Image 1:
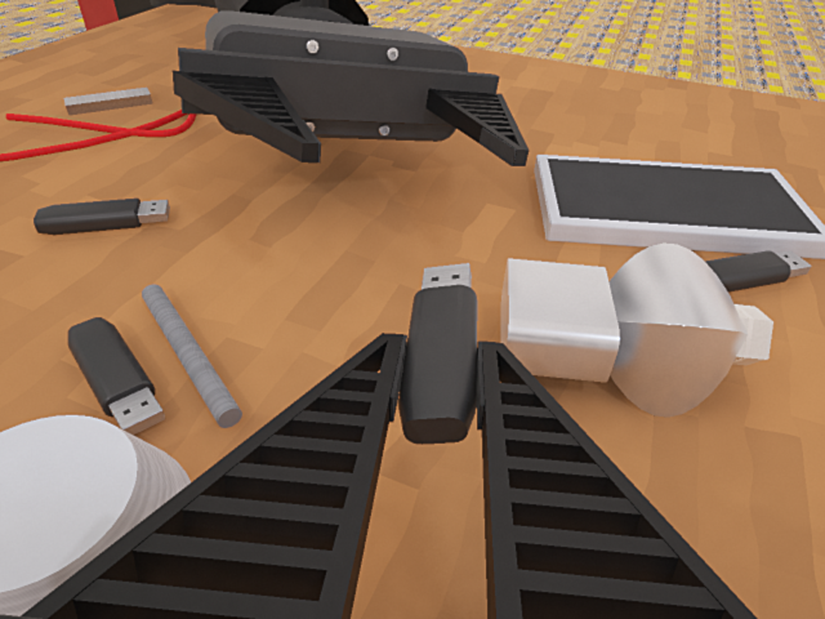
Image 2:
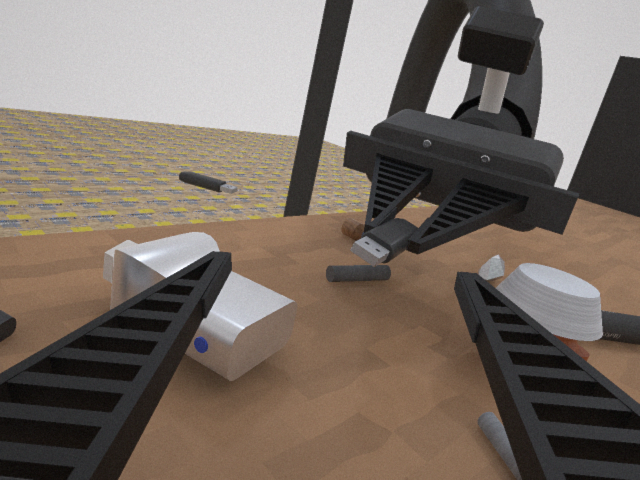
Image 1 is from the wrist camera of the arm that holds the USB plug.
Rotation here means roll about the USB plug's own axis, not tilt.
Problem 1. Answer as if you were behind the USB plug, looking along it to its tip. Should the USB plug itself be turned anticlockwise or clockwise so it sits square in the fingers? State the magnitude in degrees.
Clockwise, 13°
